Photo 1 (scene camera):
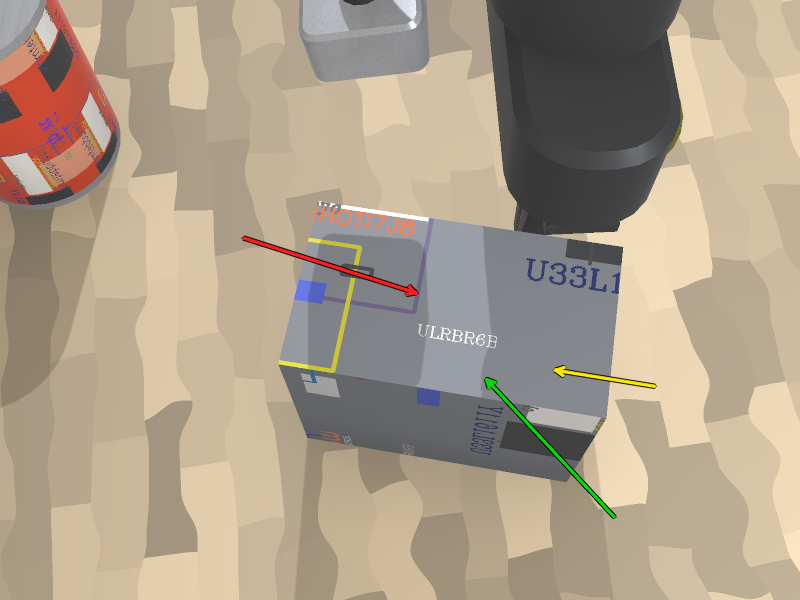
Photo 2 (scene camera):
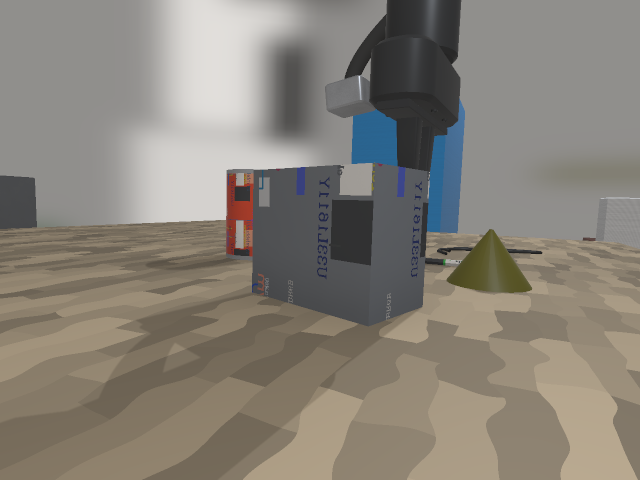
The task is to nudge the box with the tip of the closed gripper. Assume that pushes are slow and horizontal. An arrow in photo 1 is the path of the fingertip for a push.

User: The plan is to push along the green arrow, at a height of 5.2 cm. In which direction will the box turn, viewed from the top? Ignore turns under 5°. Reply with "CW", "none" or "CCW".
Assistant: CCW
